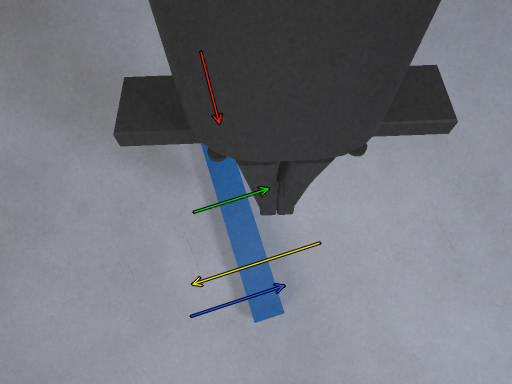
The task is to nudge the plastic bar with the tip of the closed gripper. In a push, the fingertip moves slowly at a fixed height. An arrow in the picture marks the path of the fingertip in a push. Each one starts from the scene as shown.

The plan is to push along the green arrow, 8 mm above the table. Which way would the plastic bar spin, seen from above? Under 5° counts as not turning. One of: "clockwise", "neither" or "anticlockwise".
clockwise

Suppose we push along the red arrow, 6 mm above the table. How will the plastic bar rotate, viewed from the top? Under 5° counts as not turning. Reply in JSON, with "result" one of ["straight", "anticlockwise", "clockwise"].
{"result": "straight"}
